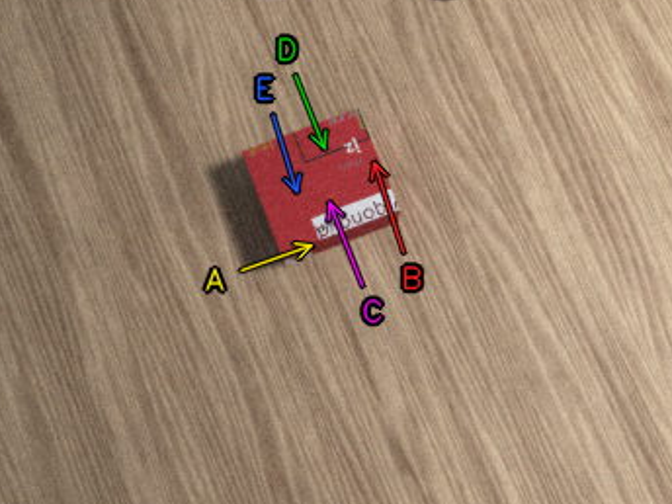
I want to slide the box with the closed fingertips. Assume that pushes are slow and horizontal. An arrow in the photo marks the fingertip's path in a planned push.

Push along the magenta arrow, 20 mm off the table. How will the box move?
It slides along with almost no turn.
